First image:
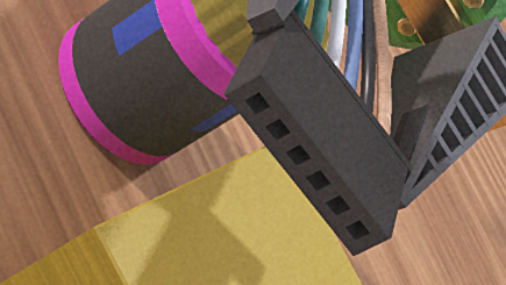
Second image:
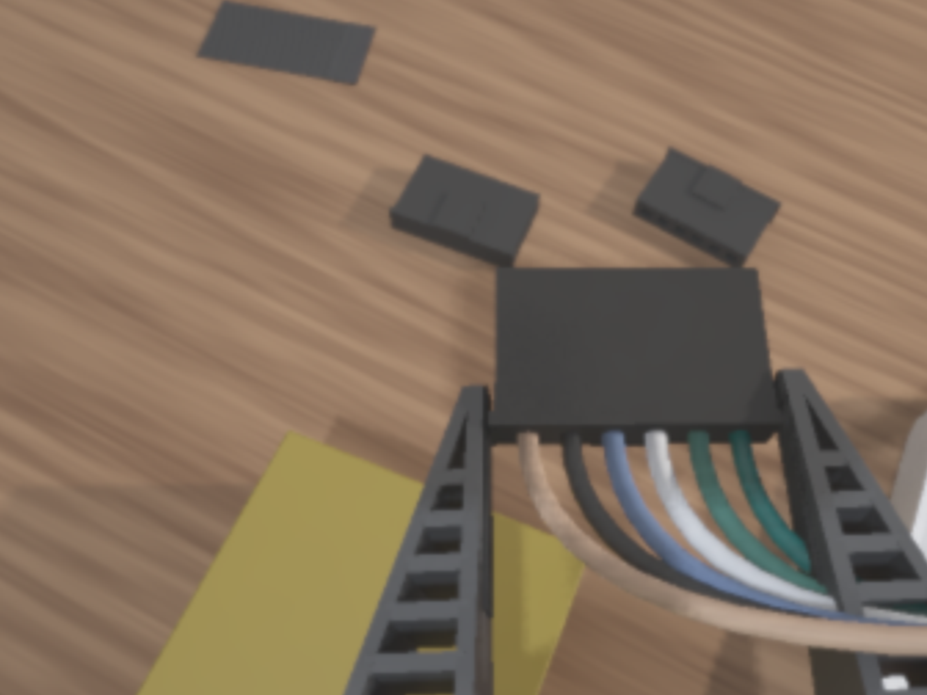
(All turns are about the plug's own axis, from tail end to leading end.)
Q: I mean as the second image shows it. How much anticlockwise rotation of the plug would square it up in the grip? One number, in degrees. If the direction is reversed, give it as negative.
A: +5
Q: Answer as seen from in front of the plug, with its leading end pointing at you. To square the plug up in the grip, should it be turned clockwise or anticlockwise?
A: clockwise
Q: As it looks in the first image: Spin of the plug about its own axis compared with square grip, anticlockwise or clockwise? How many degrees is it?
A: 5 deg anticlockwise
